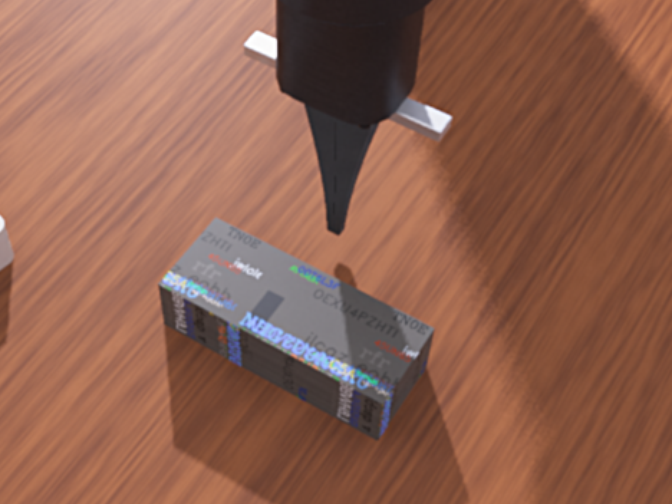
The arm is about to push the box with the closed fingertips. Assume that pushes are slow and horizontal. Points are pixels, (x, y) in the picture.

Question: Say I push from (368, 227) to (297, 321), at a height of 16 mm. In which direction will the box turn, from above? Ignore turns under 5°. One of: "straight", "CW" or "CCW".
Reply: straight
